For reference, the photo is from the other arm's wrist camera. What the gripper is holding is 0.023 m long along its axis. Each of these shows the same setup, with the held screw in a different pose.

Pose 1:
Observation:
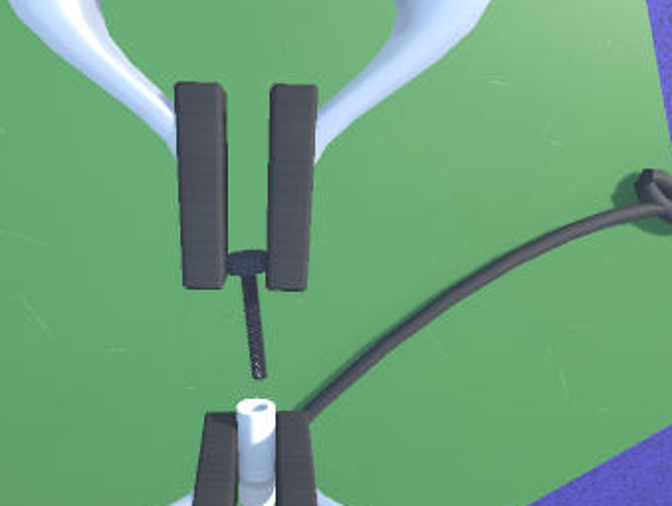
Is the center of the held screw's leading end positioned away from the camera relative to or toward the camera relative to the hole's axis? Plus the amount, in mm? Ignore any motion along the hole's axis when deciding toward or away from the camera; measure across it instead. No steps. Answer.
Toward, 0.9 mm
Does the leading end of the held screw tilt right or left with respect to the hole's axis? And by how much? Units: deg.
Right, 5°

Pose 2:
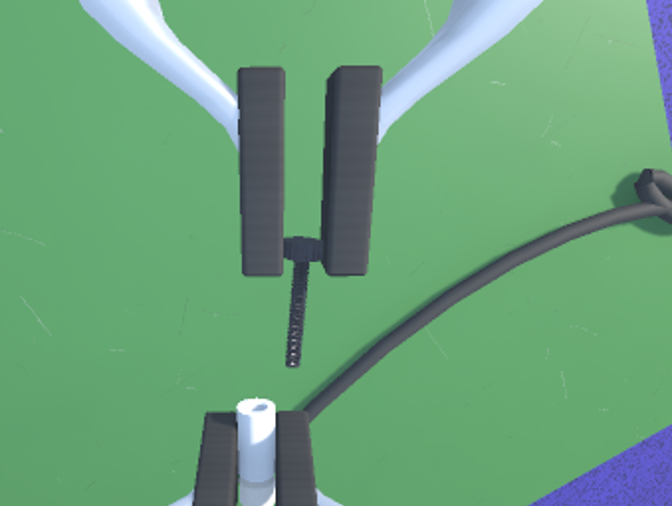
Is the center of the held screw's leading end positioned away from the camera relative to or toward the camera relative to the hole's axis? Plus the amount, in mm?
Away, 0.2 mm
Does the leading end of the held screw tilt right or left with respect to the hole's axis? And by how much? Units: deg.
Left, 4°

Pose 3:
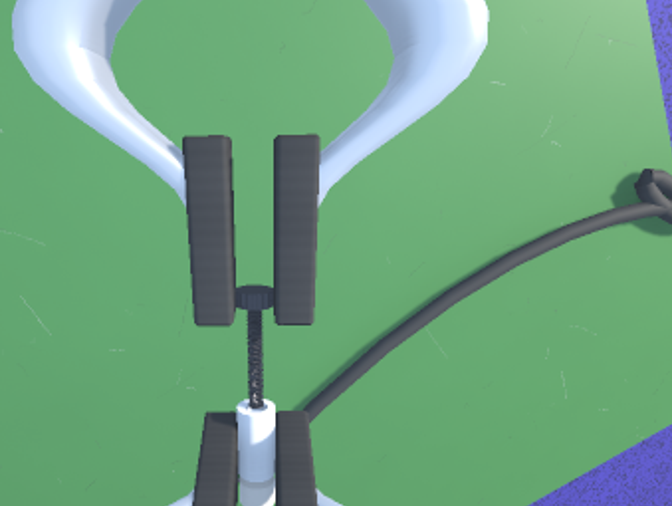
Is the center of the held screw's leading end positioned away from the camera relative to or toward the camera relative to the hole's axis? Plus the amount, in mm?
0.0 mm
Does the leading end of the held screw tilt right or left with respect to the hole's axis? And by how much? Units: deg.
0°

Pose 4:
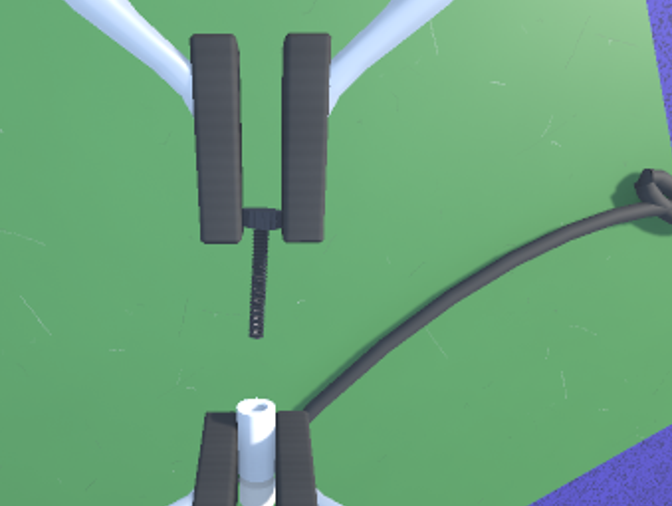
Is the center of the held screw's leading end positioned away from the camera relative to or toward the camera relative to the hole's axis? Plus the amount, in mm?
Away, 3.7 mm
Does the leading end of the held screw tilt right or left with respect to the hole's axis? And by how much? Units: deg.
Left, 4°

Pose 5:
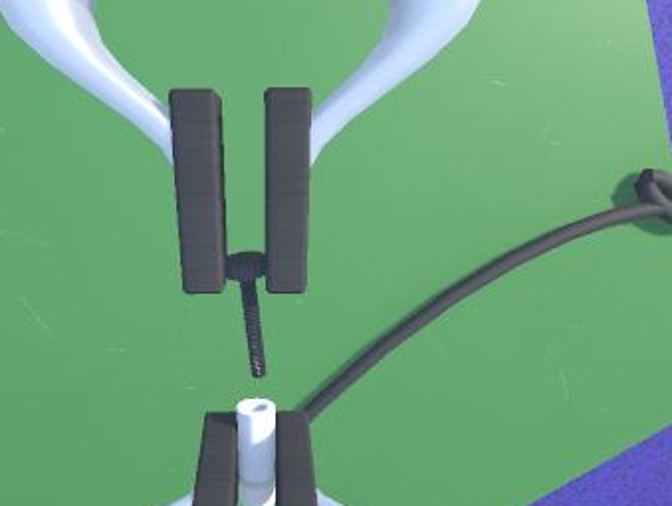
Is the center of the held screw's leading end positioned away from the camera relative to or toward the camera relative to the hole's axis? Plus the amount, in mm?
Away, 1.2 mm
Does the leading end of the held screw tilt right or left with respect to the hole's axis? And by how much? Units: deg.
Right, 5°

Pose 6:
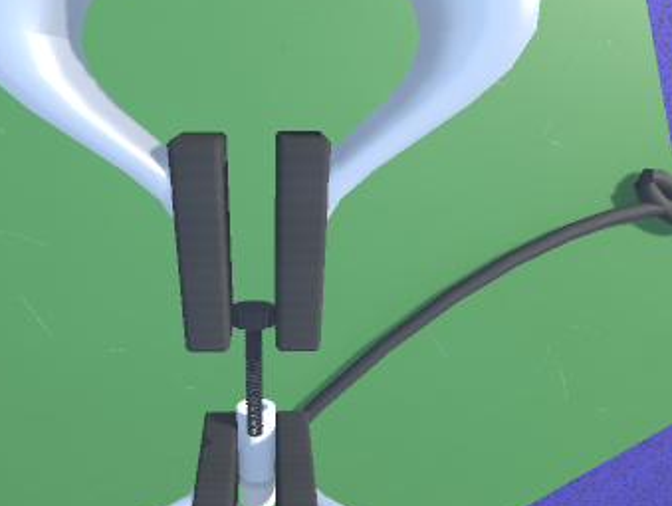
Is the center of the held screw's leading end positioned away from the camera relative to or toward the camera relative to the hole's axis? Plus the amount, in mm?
Toward, 10.7 mm
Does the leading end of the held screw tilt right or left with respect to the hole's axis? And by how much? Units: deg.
0°

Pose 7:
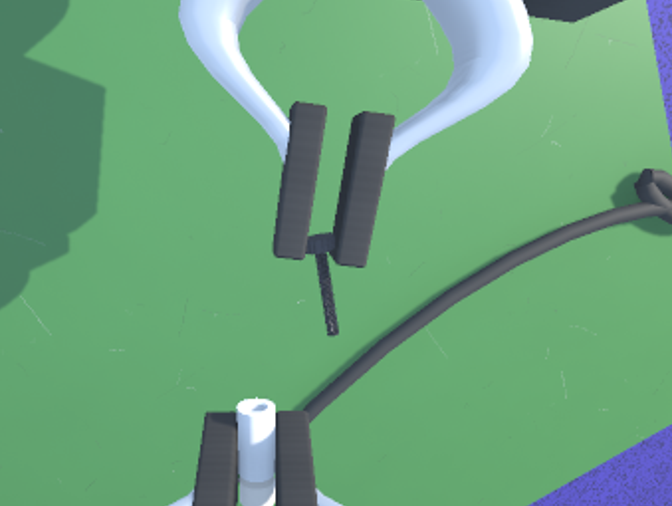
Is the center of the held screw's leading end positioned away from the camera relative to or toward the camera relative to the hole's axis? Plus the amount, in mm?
Away, 28.5 mm
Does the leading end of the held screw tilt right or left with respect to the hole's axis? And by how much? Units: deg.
Right, 11°

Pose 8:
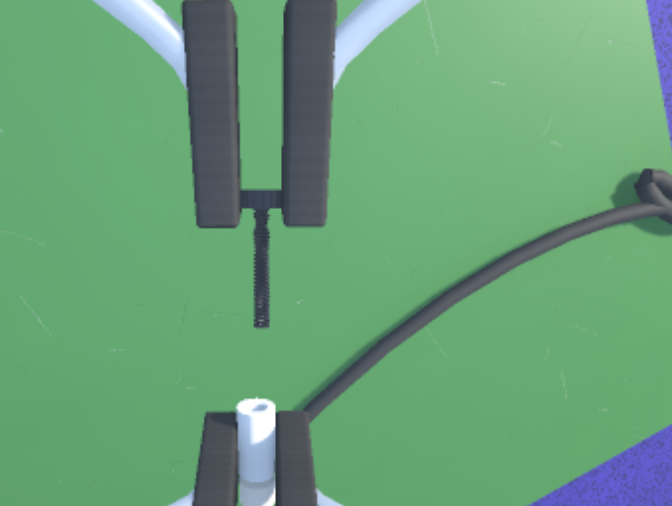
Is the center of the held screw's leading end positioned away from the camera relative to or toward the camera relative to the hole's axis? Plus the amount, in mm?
Toward, 1.0 mm
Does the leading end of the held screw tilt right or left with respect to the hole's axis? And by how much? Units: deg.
0°
